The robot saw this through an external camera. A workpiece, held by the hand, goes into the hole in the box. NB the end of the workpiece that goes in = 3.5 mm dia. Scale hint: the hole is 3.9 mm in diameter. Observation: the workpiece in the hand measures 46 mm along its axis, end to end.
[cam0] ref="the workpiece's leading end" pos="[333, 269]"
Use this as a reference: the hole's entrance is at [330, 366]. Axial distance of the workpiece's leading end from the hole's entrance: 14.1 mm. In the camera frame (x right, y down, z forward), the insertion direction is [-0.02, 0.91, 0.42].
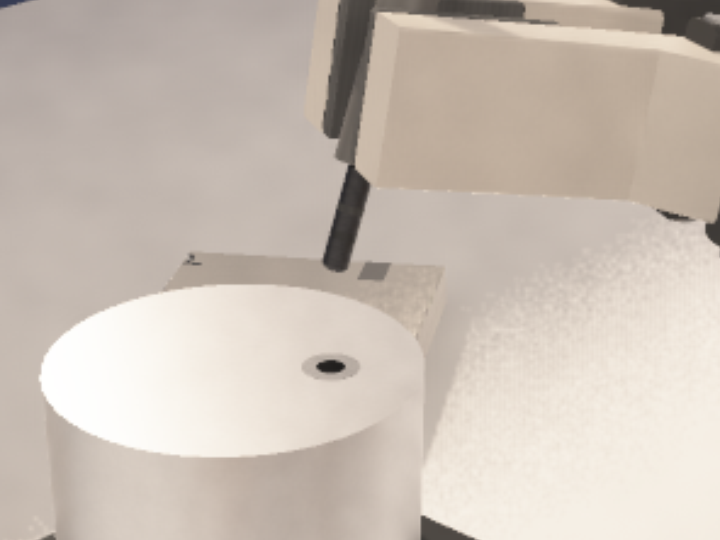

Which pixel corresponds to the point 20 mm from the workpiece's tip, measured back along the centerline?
[375, 119]
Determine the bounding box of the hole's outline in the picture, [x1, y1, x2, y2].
[316, 360, 345, 373]
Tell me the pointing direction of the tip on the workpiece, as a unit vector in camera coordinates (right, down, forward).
[-0.27, 0.95, 0.18]
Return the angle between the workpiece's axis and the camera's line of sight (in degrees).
79.8
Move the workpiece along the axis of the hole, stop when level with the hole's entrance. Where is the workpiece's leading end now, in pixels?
[334, 367]
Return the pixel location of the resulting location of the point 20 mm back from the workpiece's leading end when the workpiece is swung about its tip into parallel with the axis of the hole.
[333, 120]
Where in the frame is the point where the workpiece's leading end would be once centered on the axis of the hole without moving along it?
[330, 268]
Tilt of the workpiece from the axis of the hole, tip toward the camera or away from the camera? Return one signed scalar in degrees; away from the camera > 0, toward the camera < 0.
-12.8
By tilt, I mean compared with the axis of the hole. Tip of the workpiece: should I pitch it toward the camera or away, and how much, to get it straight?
Away, 12.8°
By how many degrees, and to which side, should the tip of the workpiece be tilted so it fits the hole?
15.4° to the right
